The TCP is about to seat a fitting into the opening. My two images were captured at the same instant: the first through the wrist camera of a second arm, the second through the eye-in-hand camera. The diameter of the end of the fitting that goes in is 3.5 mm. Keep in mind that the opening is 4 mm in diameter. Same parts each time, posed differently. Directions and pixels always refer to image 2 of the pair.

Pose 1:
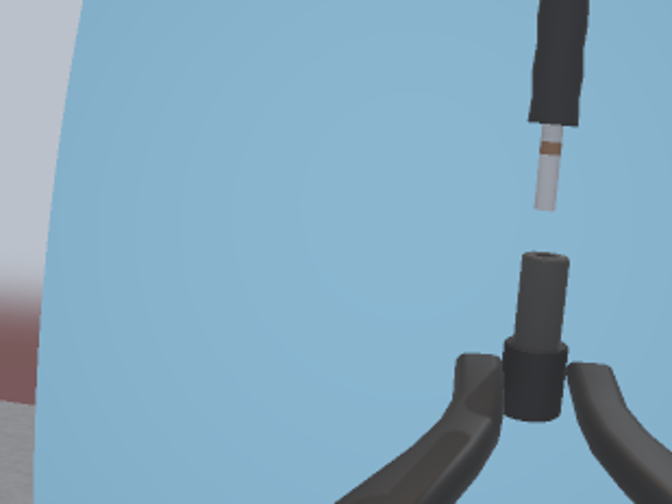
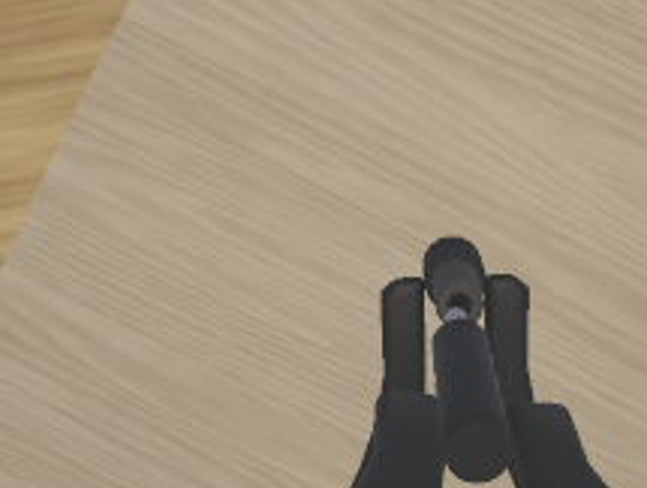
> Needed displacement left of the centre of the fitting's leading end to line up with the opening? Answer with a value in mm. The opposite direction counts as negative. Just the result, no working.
-1
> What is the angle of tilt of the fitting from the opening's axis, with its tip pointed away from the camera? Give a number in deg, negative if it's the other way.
0.0
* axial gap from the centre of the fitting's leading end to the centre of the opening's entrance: 8 mm

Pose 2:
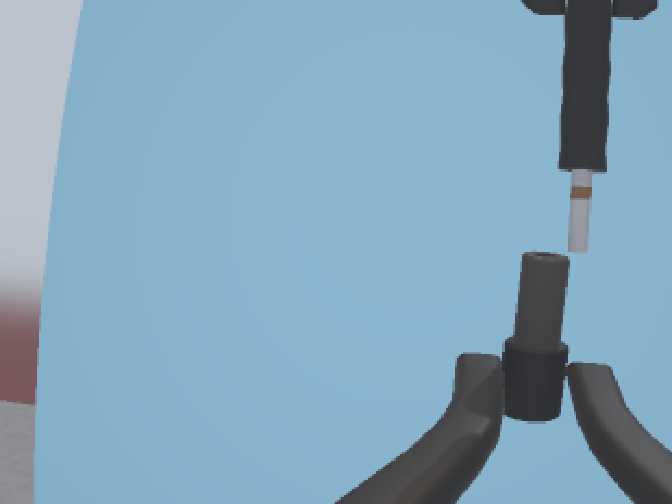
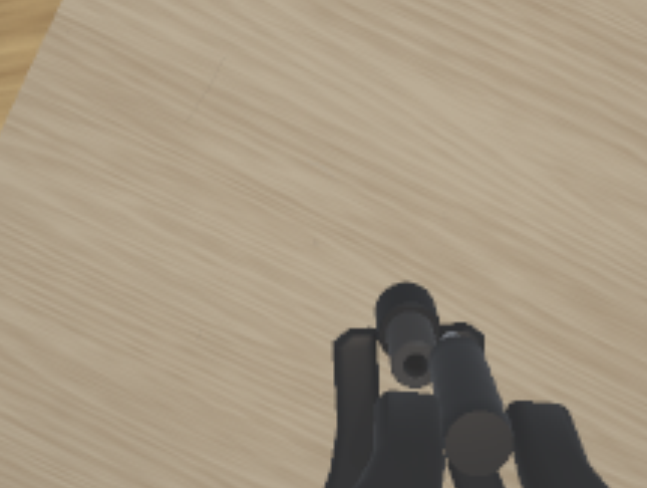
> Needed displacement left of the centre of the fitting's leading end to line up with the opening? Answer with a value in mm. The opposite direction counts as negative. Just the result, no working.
6
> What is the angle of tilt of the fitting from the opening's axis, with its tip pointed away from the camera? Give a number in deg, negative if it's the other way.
8.0
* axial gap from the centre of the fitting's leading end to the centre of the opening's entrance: 0 mm

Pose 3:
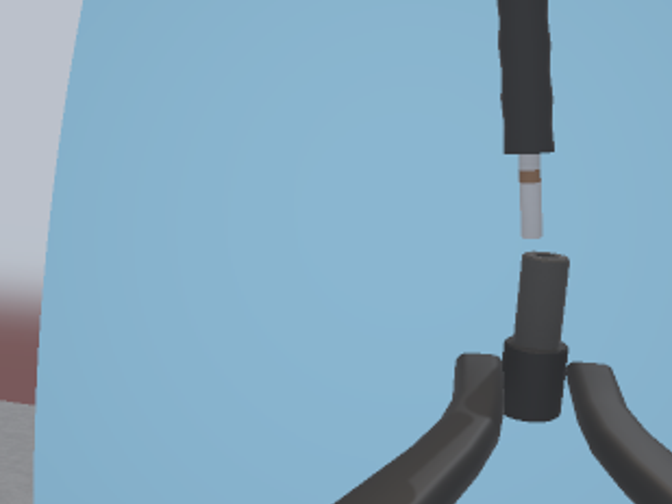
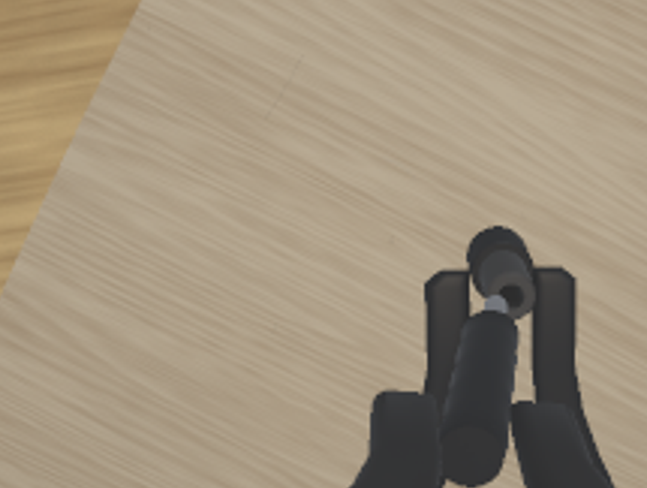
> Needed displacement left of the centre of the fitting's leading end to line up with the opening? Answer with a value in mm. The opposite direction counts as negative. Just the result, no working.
-3
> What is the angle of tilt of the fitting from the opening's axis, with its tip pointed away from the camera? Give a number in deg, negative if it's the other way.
-0.4
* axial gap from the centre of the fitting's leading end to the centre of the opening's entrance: 3 mm

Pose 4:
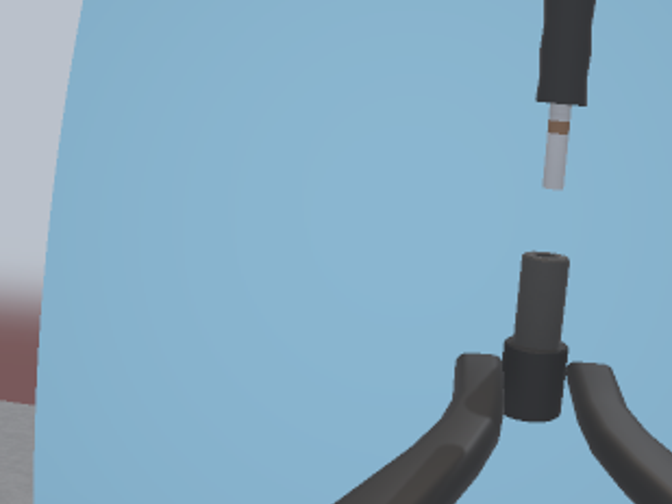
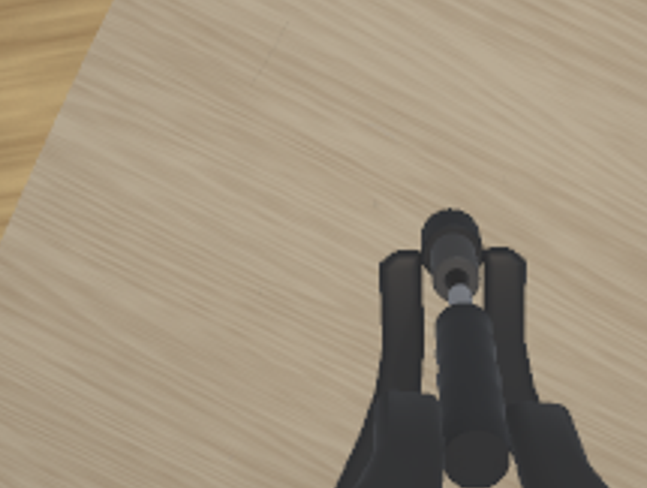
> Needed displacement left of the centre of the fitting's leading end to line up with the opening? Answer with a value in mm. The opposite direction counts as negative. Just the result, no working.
0
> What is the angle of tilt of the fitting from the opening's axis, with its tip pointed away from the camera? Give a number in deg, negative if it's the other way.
-2.6
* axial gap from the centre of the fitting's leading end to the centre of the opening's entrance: 11 mm

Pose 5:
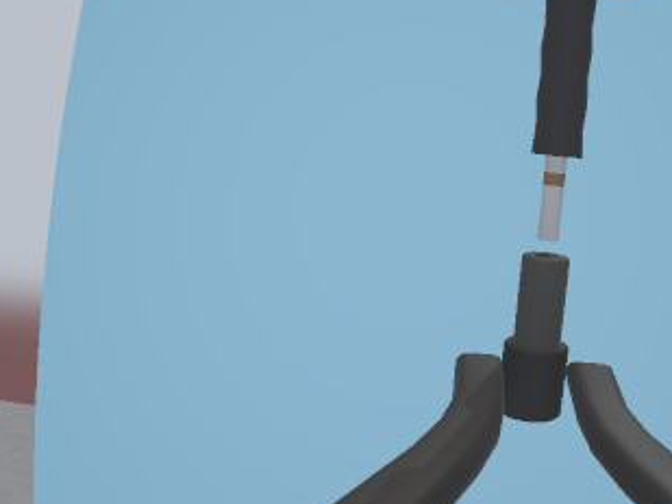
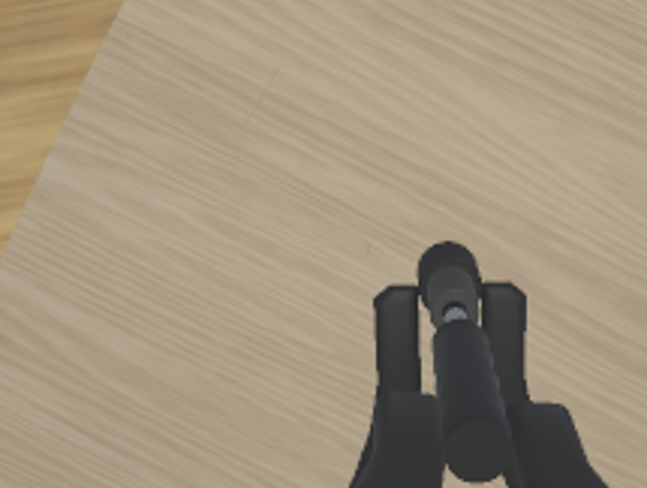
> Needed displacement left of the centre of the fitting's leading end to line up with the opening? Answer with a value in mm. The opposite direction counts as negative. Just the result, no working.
0
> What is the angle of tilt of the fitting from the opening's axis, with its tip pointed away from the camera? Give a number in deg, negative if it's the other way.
0.0
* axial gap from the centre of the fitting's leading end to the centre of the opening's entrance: 3 mm
